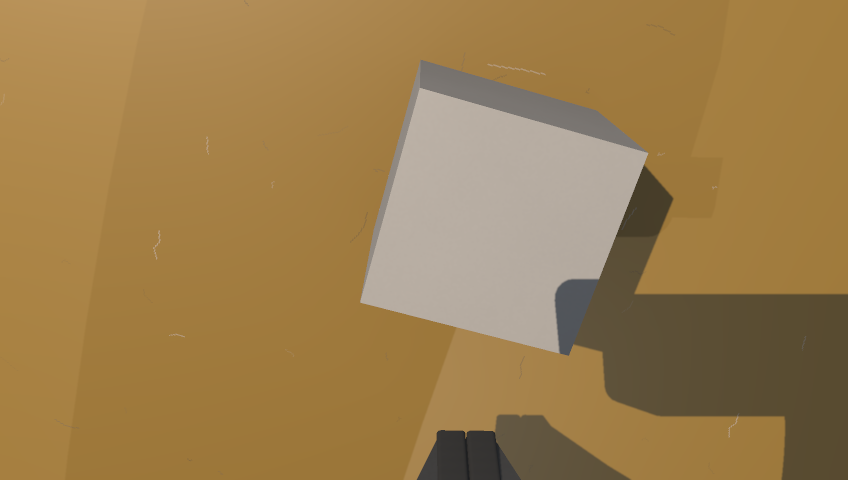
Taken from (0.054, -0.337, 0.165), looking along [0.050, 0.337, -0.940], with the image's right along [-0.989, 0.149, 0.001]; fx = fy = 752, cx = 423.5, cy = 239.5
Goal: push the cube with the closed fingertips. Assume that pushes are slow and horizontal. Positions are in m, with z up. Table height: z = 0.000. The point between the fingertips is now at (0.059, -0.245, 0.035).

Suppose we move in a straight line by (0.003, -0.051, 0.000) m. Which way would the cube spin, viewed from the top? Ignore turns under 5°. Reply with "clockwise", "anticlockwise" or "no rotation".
clockwise

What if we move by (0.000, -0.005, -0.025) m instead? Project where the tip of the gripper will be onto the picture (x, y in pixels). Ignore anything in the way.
(456, 360)

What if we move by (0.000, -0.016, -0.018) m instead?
(451, 334)

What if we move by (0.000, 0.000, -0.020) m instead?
(460, 392)

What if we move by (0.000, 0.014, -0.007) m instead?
(471, 479)

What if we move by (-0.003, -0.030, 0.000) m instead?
(461, 312)

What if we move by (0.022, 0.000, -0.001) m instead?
(359, 456)

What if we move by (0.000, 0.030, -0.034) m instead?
(473, 464)

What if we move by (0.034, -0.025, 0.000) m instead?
(275, 359)
